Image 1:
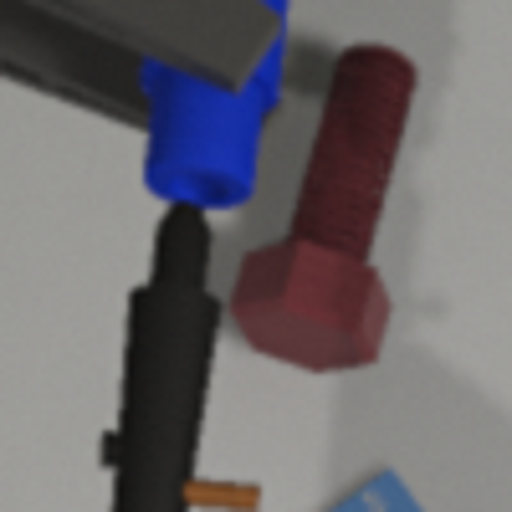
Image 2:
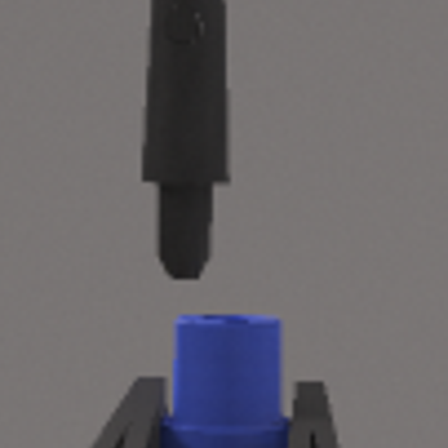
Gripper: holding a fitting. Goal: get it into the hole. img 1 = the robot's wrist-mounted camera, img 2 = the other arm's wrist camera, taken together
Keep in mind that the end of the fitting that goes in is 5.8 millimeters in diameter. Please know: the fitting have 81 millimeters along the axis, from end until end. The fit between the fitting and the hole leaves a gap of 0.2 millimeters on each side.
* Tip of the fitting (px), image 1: (186,206)
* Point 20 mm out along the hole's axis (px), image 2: (232,133)
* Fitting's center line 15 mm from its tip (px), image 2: (186,139)
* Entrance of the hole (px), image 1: (197,188)
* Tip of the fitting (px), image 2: (184,278)
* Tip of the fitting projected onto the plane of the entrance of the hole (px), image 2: (183,316)
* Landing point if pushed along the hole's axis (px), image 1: (191,168)
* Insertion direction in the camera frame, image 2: [-0.03, 0.99, 0.13]
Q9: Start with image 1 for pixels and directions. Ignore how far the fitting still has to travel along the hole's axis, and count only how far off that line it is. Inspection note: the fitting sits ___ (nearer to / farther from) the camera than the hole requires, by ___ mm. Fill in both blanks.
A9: Nearer to, 5 mm
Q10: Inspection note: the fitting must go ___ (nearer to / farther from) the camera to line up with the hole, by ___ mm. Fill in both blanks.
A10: Farther from, 5 mm
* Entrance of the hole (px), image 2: (228,318)
